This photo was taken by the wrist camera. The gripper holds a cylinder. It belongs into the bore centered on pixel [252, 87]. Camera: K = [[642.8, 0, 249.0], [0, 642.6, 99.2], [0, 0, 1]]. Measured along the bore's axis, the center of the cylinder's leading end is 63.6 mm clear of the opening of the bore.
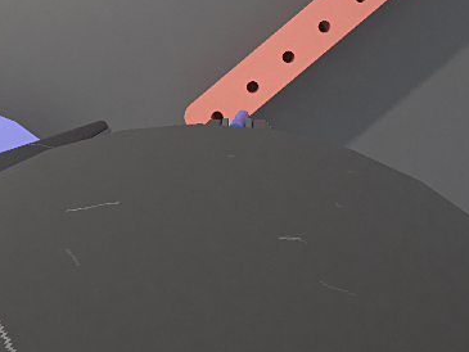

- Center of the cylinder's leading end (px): [242, 116]
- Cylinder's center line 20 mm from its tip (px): [239, 122]
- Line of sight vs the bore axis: 2.3°
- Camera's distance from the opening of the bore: 27.3 cm
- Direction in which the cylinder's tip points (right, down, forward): [0.03, -0.06, 1.00]
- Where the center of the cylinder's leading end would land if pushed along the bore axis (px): [244, 103]
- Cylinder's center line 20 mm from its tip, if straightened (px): [241, 122]

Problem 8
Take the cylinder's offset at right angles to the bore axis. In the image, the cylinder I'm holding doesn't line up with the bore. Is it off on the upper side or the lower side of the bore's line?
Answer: lower

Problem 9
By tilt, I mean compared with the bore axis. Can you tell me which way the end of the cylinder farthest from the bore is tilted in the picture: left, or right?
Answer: Left
